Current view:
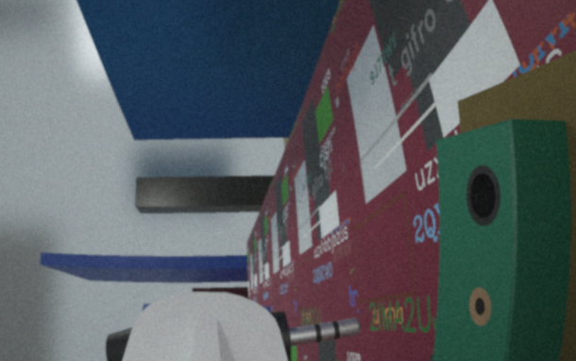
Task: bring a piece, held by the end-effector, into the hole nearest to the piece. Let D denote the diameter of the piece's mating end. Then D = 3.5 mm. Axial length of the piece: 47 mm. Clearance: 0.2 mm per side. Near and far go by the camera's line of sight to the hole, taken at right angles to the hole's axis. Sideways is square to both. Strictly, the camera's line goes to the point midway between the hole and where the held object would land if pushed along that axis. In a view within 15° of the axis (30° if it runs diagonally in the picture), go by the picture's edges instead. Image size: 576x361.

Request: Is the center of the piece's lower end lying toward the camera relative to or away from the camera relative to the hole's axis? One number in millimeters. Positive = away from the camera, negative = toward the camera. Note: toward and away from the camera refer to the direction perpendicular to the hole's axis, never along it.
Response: 0.0
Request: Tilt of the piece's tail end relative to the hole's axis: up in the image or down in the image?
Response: Down
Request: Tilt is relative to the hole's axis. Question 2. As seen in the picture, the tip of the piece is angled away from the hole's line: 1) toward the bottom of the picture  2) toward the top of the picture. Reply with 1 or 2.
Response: 2
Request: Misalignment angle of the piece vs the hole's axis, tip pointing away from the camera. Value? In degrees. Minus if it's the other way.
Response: -3
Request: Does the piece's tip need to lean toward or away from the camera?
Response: It needs to lean away from the camera.
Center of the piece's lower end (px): (358, 325)
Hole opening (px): (480, 306)
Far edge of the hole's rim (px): (475, 307)
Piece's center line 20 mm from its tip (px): (254, 341)
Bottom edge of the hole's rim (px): (481, 315)
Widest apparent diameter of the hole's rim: 18 px
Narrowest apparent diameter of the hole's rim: 10 px
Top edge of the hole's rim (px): (479, 297)
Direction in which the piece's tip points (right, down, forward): [0.99, -0.10, -0.01]
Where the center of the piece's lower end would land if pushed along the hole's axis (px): (480, 306)
